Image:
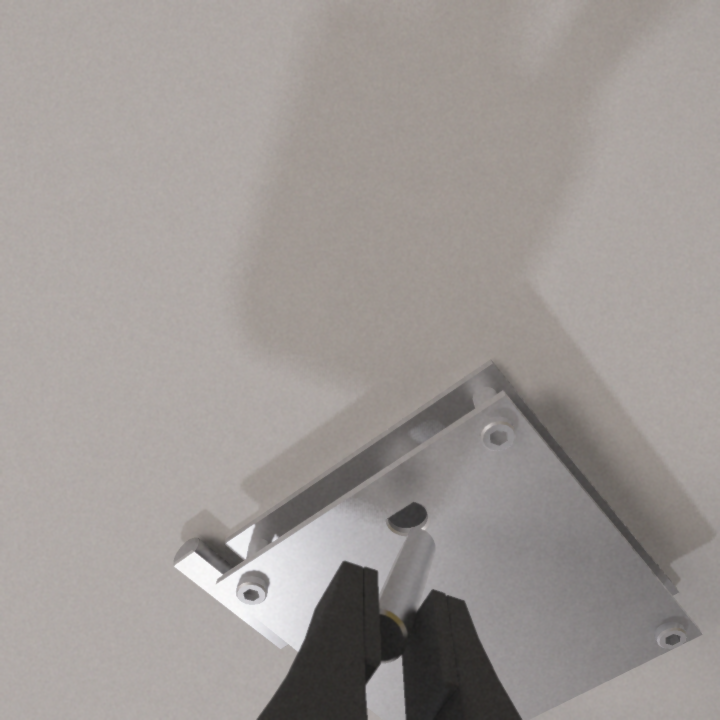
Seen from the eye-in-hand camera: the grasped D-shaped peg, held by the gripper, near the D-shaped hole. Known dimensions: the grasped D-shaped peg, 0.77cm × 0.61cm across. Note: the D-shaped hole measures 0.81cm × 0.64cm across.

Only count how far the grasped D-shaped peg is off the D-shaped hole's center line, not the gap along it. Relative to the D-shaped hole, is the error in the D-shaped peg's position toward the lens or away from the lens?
Toward the lens
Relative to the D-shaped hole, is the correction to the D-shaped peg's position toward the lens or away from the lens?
Away from the lens
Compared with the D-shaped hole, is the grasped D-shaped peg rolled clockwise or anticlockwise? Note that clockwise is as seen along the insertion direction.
anticlockwise
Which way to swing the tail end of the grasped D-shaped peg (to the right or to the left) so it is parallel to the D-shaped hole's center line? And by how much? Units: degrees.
right, 10 degrees
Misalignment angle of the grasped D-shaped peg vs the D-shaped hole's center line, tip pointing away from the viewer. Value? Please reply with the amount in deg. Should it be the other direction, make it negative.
24
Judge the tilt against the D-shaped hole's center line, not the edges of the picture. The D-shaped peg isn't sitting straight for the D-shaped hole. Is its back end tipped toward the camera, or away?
Toward
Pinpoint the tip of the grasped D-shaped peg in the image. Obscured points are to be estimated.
[415, 546]
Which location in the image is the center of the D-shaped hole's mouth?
[408, 519]
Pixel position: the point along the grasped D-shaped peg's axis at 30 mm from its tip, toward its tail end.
[386, 618]
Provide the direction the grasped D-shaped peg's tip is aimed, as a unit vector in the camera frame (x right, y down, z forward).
[0.21, -0.08, 0.97]
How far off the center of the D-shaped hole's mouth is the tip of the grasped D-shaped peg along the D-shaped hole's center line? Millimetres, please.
9.2 mm
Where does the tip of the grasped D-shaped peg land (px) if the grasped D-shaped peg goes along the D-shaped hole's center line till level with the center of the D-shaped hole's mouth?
[411, 513]
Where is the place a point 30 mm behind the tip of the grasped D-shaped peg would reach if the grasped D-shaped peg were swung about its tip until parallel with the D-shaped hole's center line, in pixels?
[432, 689]
